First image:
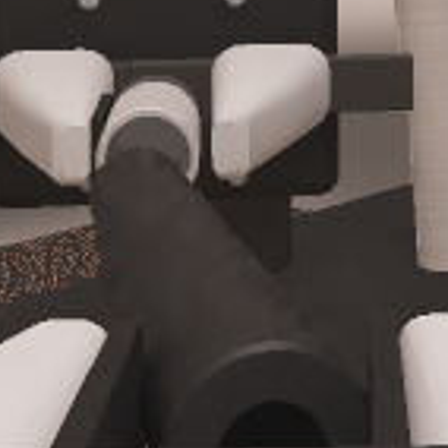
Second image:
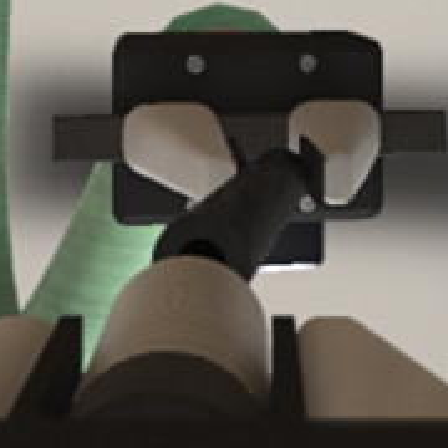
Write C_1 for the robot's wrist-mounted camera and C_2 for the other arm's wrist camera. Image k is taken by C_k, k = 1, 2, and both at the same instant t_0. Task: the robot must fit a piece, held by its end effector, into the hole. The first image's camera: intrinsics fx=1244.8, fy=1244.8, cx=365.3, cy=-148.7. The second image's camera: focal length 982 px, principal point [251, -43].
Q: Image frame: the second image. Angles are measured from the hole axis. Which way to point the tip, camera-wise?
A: Away from the camera.
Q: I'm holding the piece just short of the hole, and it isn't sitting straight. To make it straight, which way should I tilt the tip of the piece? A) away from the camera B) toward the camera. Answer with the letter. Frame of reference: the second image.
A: A
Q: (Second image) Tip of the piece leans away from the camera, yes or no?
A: No
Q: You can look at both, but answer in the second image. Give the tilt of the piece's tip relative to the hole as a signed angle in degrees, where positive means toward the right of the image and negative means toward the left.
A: -8°
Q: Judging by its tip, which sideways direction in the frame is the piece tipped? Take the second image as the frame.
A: Left
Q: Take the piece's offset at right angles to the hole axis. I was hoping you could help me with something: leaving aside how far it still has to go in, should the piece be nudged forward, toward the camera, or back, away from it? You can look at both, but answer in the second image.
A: forward
